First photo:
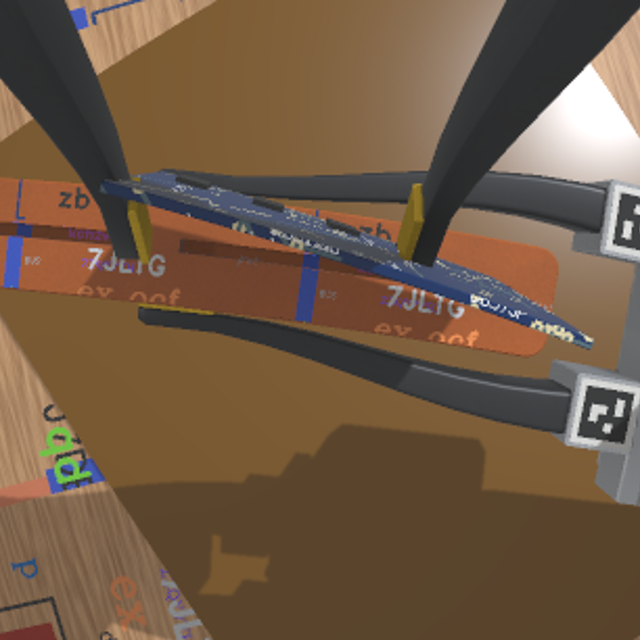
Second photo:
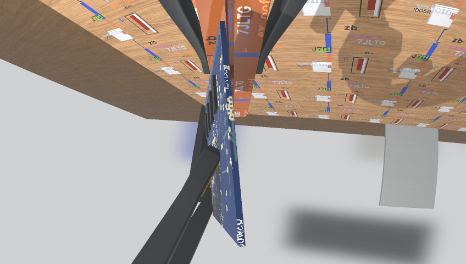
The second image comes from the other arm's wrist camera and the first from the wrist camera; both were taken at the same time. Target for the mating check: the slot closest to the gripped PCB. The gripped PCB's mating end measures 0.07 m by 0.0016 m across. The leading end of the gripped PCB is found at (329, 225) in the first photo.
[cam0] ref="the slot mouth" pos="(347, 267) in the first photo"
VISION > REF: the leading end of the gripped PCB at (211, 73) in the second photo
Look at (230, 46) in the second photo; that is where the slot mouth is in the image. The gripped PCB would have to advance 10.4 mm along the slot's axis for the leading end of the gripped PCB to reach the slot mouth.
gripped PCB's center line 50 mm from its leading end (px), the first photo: (349, 251)
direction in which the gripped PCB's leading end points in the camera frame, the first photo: [-0.01, -0.37, 0.93]
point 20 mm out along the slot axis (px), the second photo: (230, 89)
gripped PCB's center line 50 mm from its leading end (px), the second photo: (220, 192)
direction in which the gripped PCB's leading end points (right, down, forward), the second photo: [-0.09, -0.97, 0.23]
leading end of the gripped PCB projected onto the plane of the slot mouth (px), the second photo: (212, 52)
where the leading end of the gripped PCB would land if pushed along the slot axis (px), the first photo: (328, 226)

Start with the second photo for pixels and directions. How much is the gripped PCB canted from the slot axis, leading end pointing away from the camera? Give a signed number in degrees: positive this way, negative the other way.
2.4

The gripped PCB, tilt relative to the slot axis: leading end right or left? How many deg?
left, 4.8°

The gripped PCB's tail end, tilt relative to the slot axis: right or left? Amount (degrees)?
right, 4.8°

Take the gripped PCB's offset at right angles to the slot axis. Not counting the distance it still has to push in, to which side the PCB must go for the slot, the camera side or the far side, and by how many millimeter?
To the camera side, 6 mm.

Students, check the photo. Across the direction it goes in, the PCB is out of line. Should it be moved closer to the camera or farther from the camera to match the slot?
Closer

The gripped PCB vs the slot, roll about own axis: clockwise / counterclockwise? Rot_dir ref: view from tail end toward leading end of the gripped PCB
clockwise

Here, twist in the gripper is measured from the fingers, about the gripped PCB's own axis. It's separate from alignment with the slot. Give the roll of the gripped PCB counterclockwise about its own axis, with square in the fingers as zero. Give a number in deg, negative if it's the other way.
-15.8

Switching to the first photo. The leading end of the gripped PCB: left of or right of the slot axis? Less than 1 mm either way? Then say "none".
left

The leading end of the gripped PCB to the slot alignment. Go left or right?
right
